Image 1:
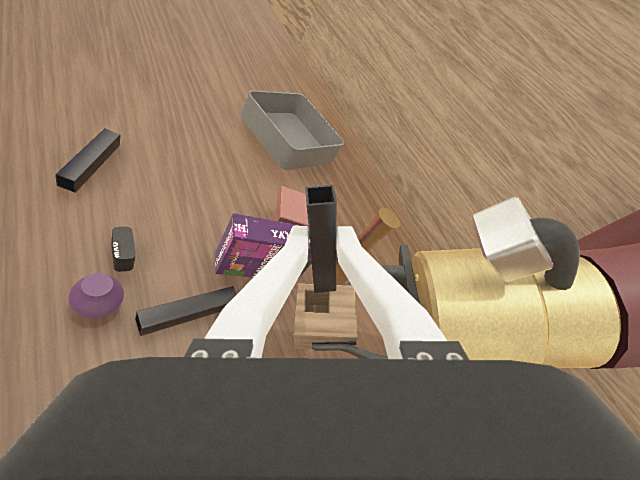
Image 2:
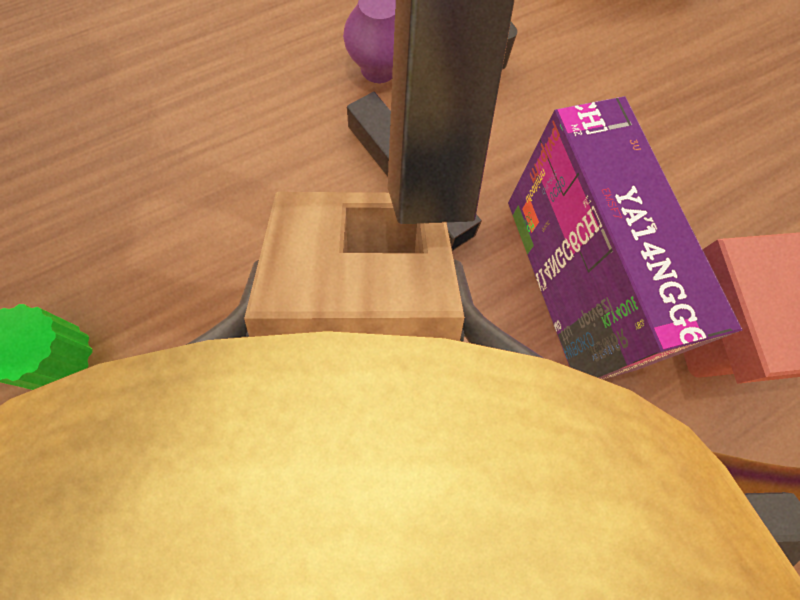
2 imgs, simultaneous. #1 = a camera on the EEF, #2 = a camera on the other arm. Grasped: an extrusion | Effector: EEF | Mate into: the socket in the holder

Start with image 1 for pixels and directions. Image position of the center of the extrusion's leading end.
(324, 282)
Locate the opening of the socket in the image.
(317, 300)
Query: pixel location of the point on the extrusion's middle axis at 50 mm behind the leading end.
(322, 231)
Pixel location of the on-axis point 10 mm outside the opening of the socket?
(317, 293)
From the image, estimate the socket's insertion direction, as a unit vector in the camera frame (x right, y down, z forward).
[-0.03, 0.66, 0.75]
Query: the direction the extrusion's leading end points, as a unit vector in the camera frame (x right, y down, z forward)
[0.04, 0.68, 0.73]
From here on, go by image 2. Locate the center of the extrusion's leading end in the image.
(429, 202)
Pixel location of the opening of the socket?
(382, 226)
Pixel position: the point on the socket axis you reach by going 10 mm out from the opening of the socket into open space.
(383, 185)
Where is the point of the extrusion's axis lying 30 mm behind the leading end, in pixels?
(447, 33)
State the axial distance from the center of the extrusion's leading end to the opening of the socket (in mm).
9 mm
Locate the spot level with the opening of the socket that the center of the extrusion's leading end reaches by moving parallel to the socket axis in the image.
(426, 238)
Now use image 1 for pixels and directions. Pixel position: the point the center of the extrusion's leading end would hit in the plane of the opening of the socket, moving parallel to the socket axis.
(323, 289)
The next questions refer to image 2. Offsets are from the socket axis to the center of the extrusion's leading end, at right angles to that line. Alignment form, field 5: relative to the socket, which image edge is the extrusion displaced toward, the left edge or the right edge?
Right edge
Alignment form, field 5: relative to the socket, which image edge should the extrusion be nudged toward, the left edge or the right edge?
Left edge
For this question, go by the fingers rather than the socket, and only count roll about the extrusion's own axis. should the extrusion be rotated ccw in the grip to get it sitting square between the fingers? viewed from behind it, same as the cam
no
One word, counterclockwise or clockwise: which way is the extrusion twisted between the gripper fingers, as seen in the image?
counterclockwise
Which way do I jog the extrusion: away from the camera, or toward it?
away
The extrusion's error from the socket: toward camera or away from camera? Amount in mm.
Toward camera, 3 mm.
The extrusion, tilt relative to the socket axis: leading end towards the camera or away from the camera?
Towards
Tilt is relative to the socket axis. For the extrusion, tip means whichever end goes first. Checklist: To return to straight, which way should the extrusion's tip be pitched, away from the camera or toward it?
The tip should be pitched 4° away from the camera.
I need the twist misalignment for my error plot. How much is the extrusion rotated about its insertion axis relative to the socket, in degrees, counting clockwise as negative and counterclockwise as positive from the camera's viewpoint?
6°
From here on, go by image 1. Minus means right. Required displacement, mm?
4 mm
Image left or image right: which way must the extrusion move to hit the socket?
Image left
